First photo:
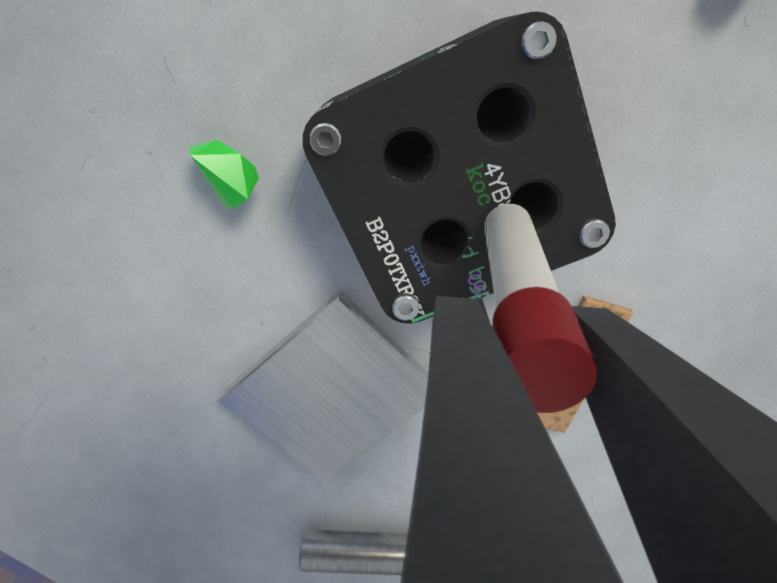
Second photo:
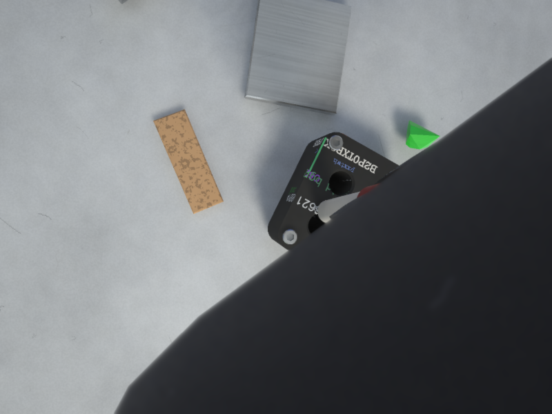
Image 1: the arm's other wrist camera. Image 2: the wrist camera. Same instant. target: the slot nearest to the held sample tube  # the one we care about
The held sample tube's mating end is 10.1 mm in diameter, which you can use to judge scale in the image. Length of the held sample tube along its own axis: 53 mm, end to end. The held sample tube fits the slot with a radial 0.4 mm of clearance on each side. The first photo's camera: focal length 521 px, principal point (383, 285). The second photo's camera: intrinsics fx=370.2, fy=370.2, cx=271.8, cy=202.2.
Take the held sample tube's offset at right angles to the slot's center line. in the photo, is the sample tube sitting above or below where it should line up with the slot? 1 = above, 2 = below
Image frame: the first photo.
2
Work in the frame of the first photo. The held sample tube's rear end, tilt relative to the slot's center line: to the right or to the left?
Left
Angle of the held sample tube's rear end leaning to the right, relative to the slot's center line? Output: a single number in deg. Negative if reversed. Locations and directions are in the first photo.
-6
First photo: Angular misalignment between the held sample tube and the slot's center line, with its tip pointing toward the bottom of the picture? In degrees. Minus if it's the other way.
-4
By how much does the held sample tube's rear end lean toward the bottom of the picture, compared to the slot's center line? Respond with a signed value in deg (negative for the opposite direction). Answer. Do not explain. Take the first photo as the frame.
4
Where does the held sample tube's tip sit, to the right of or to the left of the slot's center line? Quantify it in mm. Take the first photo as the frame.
Left, 6 mm
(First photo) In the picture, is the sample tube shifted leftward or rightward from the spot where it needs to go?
It's shifted leftward.
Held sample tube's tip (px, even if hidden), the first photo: (507, 224)
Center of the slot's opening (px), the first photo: (534, 207)
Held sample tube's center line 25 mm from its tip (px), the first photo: (521, 277)
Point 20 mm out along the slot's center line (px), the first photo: (563, 238)
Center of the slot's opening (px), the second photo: (320, 226)
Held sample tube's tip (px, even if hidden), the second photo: (327, 211)
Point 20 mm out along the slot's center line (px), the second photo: (336, 231)
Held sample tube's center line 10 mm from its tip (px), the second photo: (336, 210)
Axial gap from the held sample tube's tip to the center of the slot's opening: 2 mm
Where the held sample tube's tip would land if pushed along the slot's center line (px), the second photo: (326, 211)
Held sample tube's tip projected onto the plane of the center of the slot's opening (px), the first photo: (505, 221)
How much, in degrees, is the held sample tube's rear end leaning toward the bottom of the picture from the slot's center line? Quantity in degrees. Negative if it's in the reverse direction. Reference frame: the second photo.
-7
